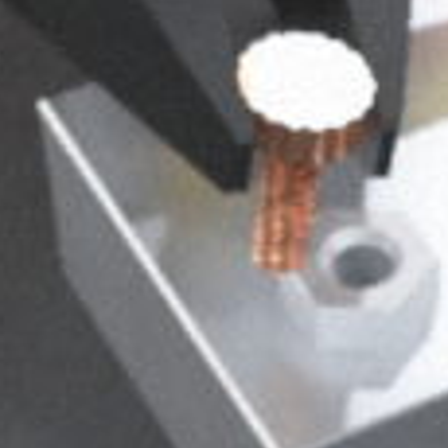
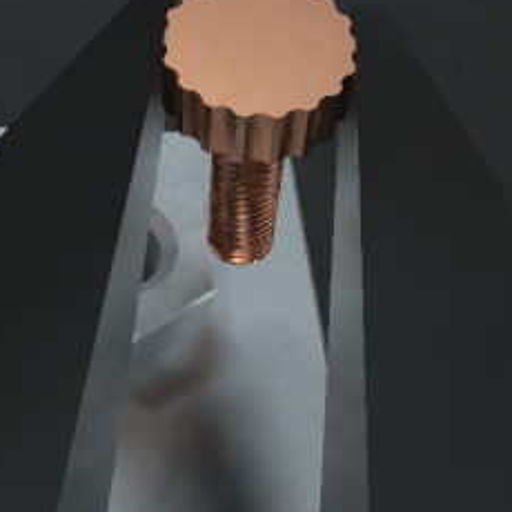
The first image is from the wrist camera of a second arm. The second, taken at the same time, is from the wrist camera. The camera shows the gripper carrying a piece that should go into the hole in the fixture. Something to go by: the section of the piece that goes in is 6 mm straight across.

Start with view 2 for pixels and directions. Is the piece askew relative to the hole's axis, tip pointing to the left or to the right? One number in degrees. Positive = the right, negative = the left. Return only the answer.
9
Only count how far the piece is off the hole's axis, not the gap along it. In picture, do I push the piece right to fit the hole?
No
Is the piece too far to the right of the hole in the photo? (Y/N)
Y
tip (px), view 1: (277, 257)
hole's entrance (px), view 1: (361, 258)
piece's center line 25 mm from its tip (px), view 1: (305, 85)
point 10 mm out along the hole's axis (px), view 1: (359, 194)
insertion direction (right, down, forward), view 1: [0.03, 0.54, 0.84]
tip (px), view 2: (240, 238)
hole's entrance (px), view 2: (124, 244)
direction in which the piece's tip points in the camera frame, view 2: [-0.03, 0.72, 0.69]
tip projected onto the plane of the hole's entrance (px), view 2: (231, 259)
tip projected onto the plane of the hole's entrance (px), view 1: (279, 280)
